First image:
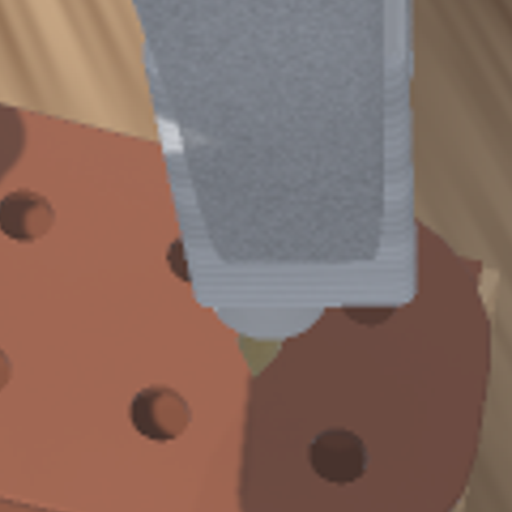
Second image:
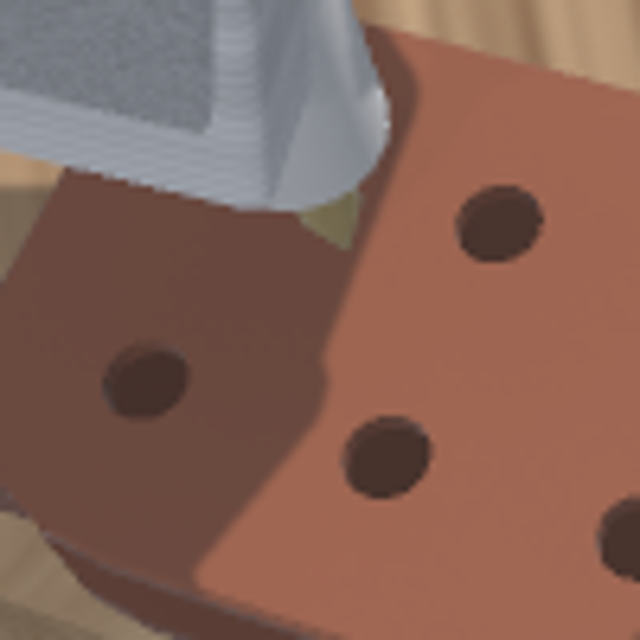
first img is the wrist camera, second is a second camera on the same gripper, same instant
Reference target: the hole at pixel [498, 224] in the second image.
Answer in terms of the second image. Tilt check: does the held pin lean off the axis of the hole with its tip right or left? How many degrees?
Left, 2 degrees
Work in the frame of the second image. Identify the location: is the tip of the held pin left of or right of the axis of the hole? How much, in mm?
Left, 8.6 mm
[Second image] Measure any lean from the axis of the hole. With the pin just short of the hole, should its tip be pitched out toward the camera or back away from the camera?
Out toward the camera
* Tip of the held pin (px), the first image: (255, 374)
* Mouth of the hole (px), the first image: (159, 413)
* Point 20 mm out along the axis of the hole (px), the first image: (188, 305)
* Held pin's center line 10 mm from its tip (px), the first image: (263, 314)
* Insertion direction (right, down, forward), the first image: [-0.21, 0.52, 0.83]
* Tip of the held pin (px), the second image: (346, 246)
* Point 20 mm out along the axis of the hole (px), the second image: (420, 34)
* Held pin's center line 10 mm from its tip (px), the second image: (313, 166)
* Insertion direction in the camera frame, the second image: [0.25, 0.57, 0.78]
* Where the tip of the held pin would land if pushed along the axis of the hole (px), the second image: (353, 262)
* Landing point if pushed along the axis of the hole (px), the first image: (252, 383)
